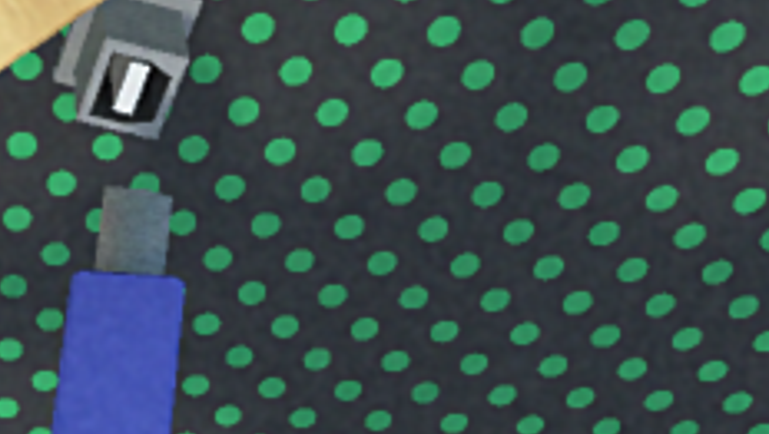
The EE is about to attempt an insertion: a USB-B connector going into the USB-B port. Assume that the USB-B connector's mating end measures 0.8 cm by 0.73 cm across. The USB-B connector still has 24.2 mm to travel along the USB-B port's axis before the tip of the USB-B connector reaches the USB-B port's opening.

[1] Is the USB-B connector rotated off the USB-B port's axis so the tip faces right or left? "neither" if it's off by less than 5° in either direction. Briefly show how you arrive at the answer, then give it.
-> Tip at [137, 208]
20 mm back along its center line: [119, 366]
If it were straight, that would be at [147, 316]
The difference has a component of 34.1 px left
At about 9.76 px/mm, that's 34.1 / 9.76 = 3.5 mm
Its tail end leans asin(3.5 / 20) = 10° that way, so its tip points right
So: Right
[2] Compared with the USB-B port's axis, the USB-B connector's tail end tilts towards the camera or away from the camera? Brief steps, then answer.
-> If it were straight, the USB-B connector would be seen about 33° from end-on
It's seen about 55° from end-on
Its tail end leans 55 - 33 = 22° away from the camera, so its tip points towards the camera
So: Away
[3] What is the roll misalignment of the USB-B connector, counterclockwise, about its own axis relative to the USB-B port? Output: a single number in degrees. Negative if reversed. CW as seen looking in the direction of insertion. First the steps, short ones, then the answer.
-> Across its tip, its midline runs from [104, 206] to [170, 210]
Matched to the USB-B port, that would run from [106, 200] to [168, 216]
So it's rolled about 17° counterclockwise
So: 17
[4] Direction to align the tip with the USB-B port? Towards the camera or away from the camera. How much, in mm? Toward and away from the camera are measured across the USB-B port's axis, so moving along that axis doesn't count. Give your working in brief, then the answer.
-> Tip at [137, 208], USB-B port at [131, 91]
Gap along the axis ≈ 24.2 mm
Pushed straight in, it lands at [127, 99]
Its miss has a component of 7.4 px away from the camera
Scale that way ≈ 7.47 px/mm
Offset = 7.4 / 7.47 = 1.0 mm
So: Towards, 1.0 mm
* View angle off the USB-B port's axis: 29°
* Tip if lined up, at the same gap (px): [142, 199]
